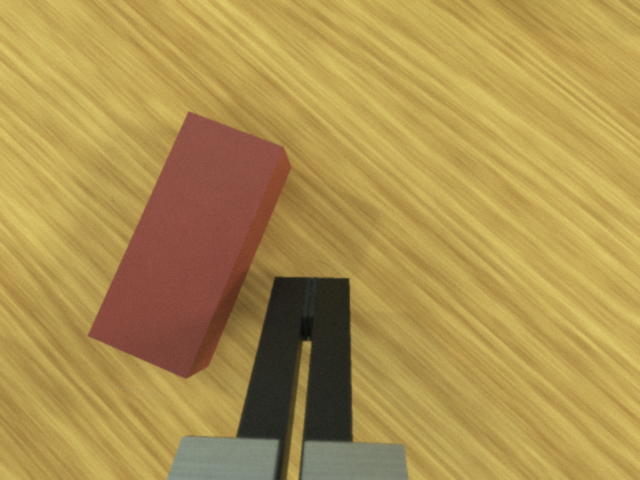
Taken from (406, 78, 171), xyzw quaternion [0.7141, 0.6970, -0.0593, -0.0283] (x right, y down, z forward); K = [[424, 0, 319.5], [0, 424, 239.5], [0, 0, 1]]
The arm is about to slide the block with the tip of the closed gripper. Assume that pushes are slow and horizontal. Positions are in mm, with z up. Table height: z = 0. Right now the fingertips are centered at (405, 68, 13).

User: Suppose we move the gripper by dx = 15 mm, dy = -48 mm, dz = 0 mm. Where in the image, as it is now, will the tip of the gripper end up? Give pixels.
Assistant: (185, 332)

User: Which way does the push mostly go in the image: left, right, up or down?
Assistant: left

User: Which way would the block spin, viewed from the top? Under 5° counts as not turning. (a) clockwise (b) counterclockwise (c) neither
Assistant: a
